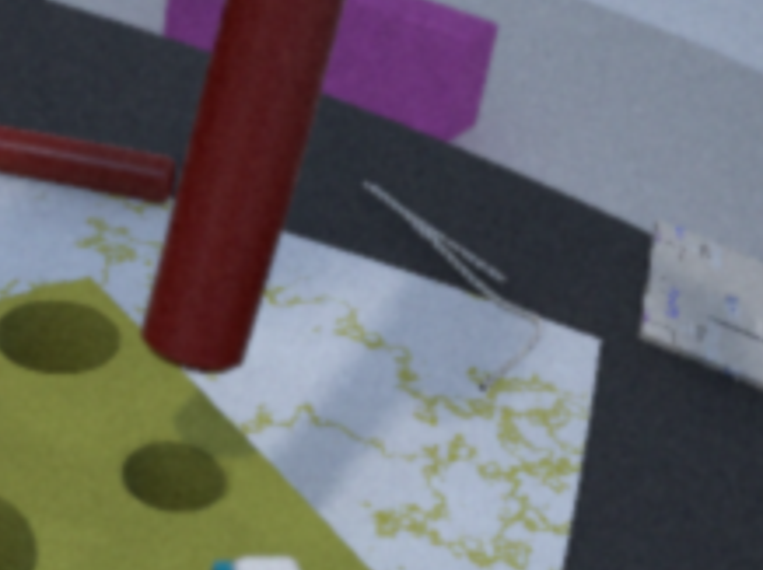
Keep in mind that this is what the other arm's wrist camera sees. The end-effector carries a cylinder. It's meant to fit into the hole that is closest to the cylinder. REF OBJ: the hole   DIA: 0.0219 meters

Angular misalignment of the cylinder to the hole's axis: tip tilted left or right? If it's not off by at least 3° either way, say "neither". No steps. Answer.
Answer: Left

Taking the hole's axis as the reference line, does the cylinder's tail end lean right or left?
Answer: Right

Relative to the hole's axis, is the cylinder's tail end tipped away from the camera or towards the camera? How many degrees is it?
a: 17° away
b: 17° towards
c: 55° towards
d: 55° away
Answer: a

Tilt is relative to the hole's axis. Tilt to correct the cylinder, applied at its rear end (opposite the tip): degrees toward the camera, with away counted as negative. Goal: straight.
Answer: 17°

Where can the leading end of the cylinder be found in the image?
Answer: (189, 356)

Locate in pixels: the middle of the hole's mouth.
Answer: (175, 471)

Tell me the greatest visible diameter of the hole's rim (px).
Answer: 106

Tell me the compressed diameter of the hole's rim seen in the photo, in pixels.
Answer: 70

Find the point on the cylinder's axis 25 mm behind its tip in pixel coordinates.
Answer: (224, 229)

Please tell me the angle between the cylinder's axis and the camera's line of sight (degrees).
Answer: 71

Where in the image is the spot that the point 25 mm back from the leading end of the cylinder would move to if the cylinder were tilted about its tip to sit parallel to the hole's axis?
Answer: (206, 240)
